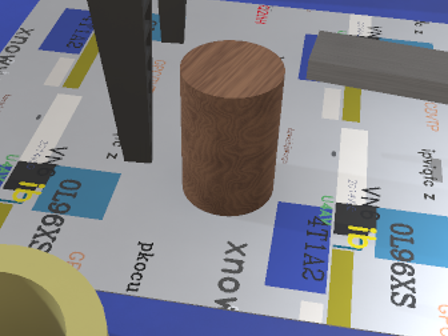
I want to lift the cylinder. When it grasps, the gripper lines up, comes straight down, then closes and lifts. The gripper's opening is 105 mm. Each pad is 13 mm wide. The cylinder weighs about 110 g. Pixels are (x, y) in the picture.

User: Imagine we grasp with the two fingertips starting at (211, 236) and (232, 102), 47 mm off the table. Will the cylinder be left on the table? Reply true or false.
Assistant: true
